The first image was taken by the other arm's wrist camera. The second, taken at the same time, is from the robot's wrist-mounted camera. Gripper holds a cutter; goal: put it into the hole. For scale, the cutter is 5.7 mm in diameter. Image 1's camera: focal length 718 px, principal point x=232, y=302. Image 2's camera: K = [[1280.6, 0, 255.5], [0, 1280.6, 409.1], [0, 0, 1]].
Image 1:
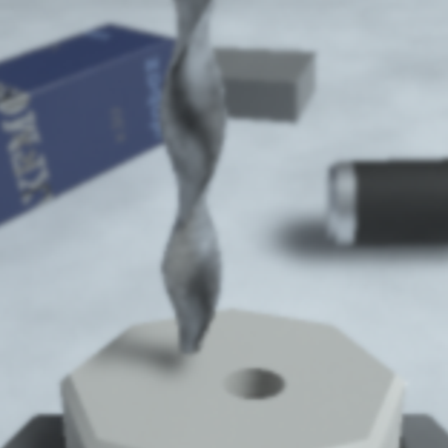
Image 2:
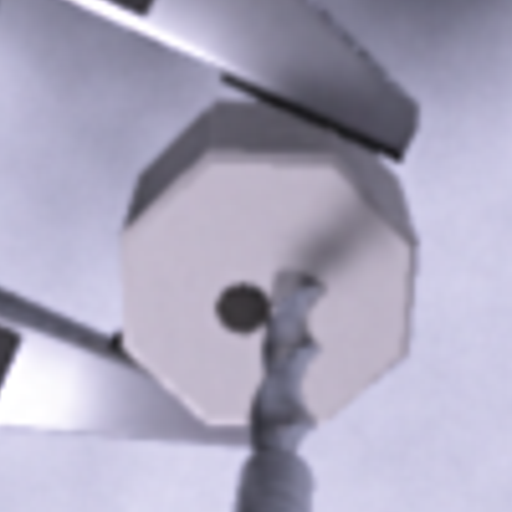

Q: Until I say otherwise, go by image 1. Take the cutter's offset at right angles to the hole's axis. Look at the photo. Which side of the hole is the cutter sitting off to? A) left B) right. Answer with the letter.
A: A
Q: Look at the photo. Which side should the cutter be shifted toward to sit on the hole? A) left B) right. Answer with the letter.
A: B
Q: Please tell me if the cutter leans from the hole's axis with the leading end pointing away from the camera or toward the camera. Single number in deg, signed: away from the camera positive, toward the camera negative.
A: 3
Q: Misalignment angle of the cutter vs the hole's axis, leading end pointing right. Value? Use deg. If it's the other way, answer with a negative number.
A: -2
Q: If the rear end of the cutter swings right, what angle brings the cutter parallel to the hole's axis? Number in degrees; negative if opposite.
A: -2
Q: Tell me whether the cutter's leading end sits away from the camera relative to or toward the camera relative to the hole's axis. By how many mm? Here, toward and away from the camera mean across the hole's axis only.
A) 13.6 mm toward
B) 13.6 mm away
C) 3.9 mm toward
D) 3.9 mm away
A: D
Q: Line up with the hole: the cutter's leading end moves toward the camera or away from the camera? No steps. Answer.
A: toward
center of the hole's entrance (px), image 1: x=254, y=383
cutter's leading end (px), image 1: x=191, y=340
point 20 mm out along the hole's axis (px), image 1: x=256, y=173
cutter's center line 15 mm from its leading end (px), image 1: x=192, y=192
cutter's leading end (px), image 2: x=300, y=283
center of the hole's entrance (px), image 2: x=243, y=309
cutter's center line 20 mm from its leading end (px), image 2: x=290, y=367
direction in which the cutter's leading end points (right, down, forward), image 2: [0.08, -0.46, 0.88]
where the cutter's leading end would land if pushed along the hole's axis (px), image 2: x=299, y=274
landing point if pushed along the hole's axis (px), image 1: x=192, y=364
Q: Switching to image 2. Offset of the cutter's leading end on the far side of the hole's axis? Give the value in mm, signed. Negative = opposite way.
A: -3.9
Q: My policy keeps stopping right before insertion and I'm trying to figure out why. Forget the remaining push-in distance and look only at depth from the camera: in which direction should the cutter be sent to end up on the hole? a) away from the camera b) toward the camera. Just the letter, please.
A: a
